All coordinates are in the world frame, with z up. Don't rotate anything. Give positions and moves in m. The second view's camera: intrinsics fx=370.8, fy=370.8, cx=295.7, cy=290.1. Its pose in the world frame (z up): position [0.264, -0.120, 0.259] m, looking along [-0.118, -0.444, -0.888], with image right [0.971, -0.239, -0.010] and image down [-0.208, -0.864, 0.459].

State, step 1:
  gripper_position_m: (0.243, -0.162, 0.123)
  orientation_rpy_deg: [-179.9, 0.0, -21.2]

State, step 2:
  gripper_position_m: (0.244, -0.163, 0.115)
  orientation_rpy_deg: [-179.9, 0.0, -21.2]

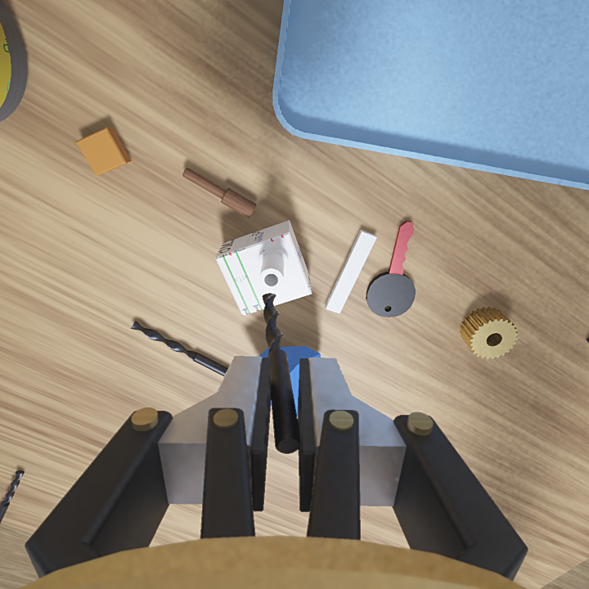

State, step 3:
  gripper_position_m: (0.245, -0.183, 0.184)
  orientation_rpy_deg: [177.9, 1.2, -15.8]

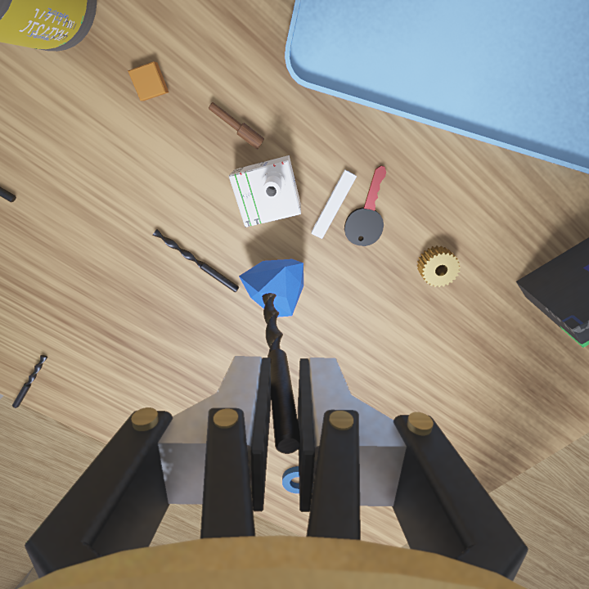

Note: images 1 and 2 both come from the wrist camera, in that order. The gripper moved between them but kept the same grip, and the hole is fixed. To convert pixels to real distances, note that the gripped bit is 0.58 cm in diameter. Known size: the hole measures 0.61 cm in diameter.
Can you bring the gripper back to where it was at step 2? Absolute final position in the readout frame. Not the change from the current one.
(0.244, -0.163, 0.115)
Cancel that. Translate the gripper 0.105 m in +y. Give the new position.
(0.245, -0.078, 0.184)
